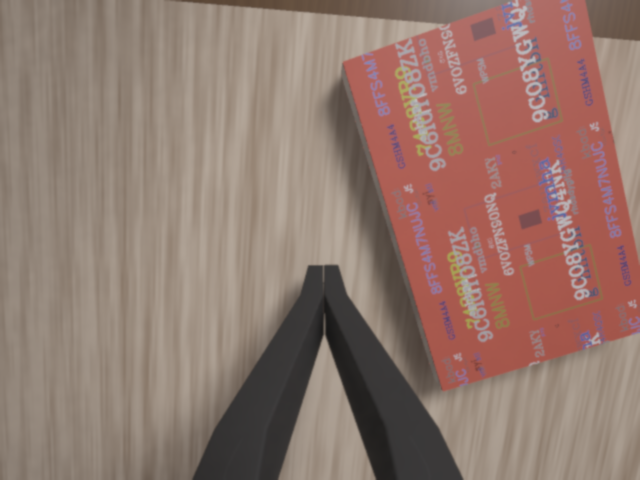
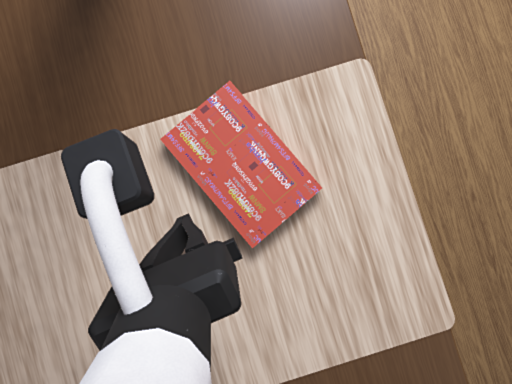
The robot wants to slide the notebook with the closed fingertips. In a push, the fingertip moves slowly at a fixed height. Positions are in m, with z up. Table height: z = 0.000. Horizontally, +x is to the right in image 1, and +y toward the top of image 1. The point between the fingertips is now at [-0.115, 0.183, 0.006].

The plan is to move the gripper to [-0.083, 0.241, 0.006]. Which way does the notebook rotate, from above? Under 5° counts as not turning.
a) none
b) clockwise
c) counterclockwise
b

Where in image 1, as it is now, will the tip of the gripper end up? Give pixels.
[405, 139]

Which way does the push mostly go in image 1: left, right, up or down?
up

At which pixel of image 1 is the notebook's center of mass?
[497, 201]

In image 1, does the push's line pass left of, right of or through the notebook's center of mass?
Left of it
